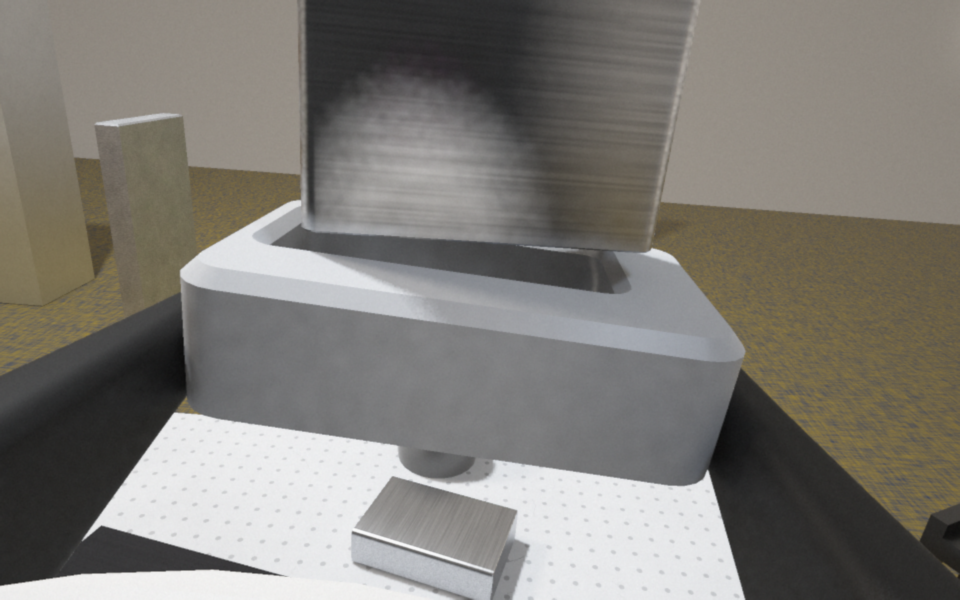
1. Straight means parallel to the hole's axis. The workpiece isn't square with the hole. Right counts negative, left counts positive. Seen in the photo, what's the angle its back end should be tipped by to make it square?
-2°

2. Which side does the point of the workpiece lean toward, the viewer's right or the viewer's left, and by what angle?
The viewer's right, 2°

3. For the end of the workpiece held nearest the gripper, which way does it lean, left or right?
left

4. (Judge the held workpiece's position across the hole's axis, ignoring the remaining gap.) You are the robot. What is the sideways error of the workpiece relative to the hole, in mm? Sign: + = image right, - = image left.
+4 mm
